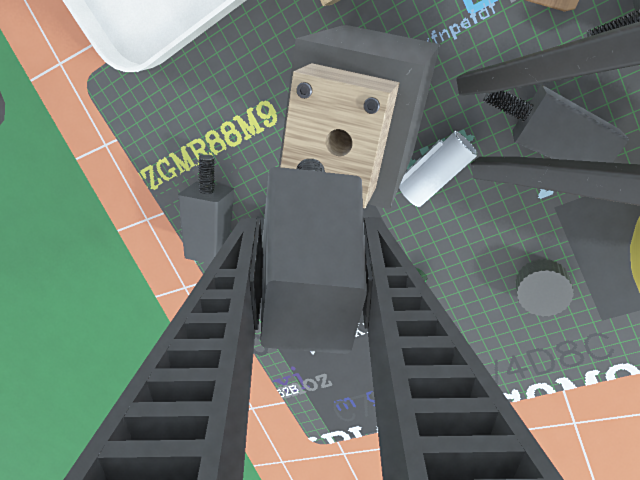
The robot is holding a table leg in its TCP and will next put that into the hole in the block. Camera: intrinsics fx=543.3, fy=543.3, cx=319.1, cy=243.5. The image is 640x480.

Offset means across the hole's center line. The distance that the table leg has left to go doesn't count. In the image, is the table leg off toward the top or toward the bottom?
Bottom

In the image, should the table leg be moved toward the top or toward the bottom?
Top

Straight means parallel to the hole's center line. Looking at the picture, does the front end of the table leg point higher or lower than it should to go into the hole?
higher

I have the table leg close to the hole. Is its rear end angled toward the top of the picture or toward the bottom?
Bottom

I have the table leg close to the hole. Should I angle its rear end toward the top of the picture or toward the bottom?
Top

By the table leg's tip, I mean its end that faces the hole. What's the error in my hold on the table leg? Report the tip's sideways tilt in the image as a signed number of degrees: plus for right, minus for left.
-15.8°

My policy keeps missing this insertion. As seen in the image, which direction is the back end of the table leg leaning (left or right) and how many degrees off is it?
Right, 15.8 degrees

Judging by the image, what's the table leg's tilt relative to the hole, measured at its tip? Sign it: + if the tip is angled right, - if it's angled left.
-15.8°

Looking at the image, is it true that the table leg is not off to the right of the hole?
Yes
